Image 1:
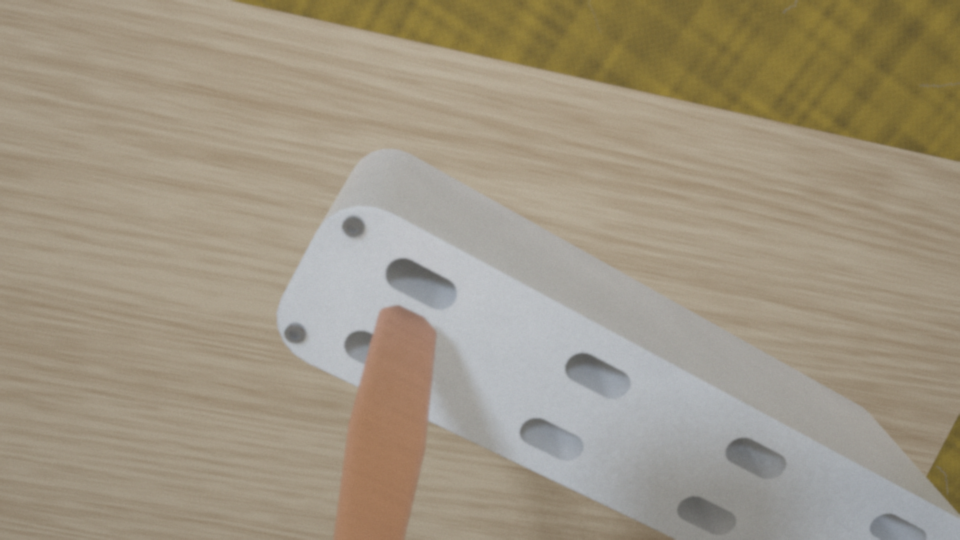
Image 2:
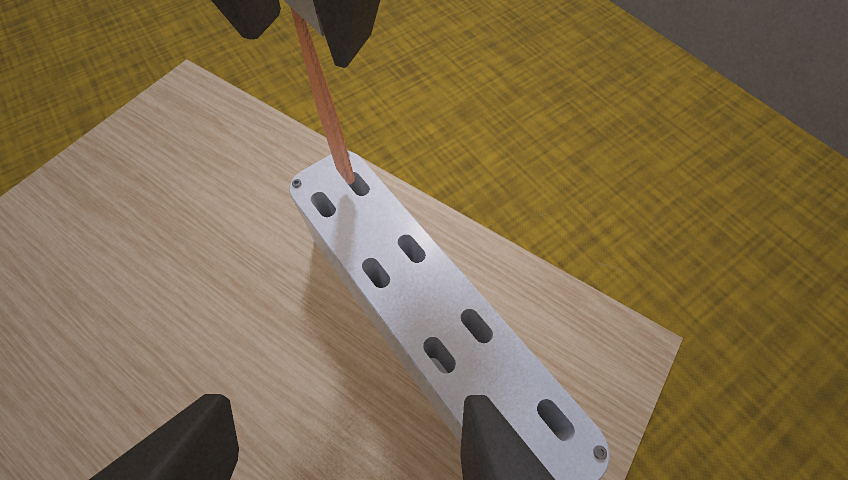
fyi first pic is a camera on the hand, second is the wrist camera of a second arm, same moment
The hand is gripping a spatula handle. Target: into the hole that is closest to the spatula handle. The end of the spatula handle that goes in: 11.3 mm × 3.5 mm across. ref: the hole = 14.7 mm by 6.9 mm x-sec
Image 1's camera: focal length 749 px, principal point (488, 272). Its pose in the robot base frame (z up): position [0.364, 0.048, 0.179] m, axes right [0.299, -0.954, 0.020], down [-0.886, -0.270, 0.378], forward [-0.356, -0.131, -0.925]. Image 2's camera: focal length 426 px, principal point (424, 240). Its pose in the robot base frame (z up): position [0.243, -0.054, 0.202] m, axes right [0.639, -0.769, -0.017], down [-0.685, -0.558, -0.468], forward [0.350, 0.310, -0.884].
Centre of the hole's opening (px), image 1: (421, 284)
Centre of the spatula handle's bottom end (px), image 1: (409, 315)
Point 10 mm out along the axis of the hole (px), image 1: (417, 306)
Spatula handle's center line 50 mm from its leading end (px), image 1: (377, 491)
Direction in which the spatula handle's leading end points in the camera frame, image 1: [-0.02, -0.38, 0.93]
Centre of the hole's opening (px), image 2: (357, 183)
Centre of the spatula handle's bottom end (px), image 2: (347, 179)
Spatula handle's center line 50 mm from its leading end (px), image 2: (319, 87)
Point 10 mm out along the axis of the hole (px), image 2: (353, 170)
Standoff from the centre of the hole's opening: 6.8 mm
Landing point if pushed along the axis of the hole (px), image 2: (349, 188)
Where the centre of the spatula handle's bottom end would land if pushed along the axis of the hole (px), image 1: (412, 300)
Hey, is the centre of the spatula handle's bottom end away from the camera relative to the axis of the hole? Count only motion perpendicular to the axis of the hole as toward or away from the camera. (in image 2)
No
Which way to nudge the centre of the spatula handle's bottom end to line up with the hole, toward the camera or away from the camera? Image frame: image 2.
Away
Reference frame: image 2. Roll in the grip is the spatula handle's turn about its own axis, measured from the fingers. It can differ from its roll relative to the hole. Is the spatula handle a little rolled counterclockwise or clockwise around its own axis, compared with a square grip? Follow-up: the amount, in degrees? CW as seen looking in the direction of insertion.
Clockwise, 27°
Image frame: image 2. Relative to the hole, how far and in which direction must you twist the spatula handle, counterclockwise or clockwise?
Twist it 2° clockwise.
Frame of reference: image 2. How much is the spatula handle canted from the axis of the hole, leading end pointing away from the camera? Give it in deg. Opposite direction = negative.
0
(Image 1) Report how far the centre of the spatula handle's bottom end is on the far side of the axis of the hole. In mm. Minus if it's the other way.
3.7
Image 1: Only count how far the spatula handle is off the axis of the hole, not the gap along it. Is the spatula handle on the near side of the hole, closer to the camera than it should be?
No
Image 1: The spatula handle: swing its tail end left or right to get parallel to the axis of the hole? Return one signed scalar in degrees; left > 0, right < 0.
0
